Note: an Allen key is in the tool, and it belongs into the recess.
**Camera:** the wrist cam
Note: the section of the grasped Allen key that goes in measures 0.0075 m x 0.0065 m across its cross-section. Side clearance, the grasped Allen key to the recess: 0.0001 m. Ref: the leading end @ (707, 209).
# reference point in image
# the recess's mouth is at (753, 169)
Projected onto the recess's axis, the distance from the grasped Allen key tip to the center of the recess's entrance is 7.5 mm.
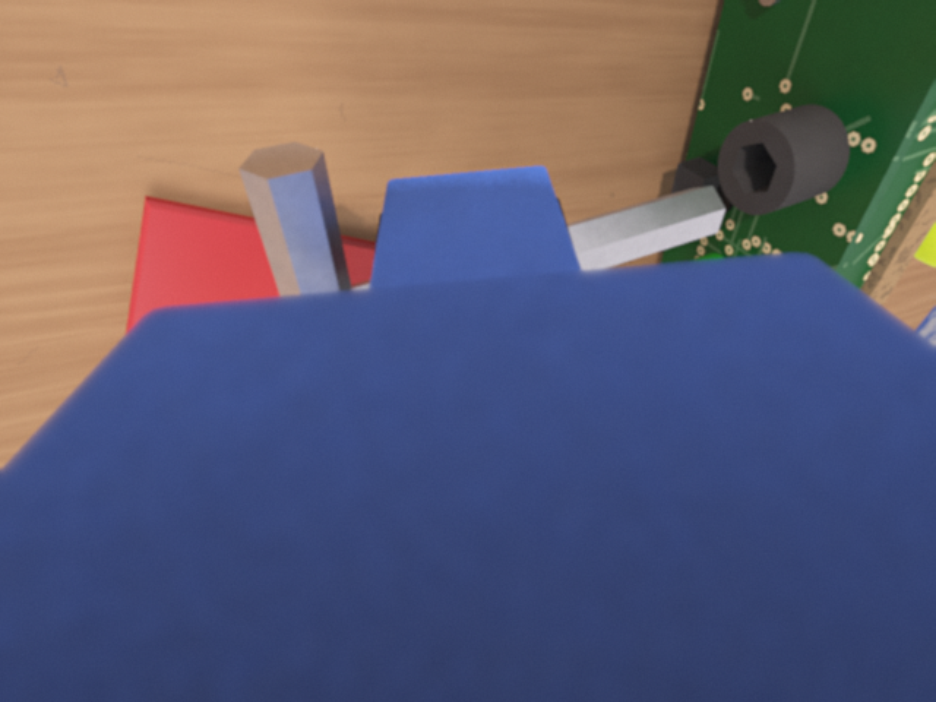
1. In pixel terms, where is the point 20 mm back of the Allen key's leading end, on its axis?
(589, 244)

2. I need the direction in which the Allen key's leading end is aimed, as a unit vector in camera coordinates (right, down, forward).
[0.91, -0.31, 0.29]

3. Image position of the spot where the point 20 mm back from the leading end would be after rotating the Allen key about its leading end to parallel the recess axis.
(588, 248)

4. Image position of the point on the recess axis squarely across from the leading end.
(711, 182)

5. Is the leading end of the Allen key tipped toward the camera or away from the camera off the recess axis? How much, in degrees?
away, 1°

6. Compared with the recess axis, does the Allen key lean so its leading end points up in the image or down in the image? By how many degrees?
down, 1°

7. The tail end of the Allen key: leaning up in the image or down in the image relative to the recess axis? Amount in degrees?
up, 1°

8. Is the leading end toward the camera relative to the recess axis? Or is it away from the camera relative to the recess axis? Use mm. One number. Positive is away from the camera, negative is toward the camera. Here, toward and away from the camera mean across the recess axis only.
+2.0

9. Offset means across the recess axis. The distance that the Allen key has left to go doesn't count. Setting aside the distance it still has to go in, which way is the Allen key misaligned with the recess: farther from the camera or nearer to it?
Farther

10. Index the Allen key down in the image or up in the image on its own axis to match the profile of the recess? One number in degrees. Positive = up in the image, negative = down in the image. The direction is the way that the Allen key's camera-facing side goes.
0

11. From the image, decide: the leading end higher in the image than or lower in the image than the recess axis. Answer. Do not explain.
lower

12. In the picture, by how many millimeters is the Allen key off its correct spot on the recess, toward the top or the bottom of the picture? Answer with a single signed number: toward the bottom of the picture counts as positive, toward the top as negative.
+3.4 mm
